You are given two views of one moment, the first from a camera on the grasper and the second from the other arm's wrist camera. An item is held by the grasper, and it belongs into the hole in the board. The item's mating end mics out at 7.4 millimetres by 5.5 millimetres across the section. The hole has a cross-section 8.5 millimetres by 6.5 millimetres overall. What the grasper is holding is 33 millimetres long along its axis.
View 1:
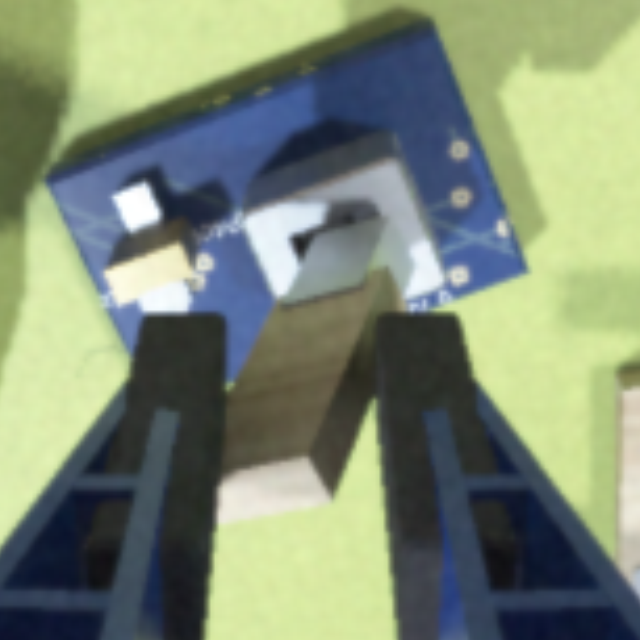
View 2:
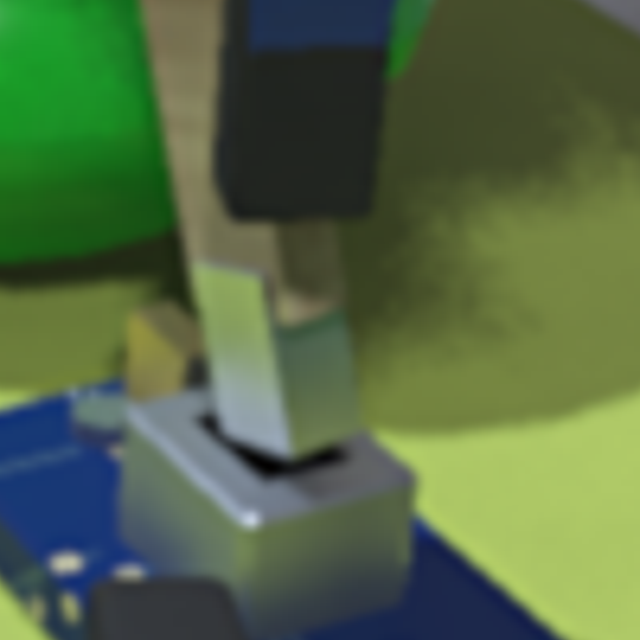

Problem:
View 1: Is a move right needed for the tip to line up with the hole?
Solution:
no
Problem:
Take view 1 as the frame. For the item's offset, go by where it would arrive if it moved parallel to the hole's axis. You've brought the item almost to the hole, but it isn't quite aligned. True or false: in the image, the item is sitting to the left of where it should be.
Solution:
False
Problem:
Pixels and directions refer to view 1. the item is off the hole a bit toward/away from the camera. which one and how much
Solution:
toward, 0.7 mm
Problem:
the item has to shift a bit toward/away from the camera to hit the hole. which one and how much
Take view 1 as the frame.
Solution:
away, 0.7 mm
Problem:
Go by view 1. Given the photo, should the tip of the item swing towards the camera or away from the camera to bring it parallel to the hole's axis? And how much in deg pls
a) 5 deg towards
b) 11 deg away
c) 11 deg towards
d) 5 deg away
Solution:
b
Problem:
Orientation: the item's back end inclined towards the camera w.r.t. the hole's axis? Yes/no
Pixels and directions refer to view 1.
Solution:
no
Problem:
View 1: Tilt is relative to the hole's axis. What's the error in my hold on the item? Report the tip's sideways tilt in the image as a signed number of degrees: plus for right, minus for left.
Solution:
16°
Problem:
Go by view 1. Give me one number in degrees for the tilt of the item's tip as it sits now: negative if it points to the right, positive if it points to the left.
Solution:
-16°
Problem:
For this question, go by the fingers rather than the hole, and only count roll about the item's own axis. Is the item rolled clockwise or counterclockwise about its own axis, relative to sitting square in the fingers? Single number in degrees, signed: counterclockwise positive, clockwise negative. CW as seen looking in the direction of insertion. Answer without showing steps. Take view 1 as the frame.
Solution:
26
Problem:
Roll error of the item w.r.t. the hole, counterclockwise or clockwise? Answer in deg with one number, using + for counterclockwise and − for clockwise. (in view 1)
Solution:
2
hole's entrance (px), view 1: (344, 251)
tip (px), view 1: (367, 248)
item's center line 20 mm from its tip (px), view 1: (306, 381)
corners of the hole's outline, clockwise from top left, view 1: (286, 236), (376, 202), (402, 266), (314, 299)
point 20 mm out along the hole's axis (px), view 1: (350, 342)
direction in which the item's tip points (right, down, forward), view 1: [0.27, -0.47, 0.84]
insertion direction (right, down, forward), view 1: [0.01, -0.30, 0.96]
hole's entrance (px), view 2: (270, 438)
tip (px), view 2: (292, 434)
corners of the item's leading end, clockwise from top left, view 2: (223, 437), (293, 411), (364, 431), (291, 459)
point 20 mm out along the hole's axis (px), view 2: (301, 153)
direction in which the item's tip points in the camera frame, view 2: [0.21, 0.95, 0.25]
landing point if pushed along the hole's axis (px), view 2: (290, 454)
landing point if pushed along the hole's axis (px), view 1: (366, 242)
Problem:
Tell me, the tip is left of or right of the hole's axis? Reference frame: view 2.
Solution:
right
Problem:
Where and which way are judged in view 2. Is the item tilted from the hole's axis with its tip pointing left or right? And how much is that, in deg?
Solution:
15 deg right
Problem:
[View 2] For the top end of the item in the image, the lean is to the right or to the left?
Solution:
left
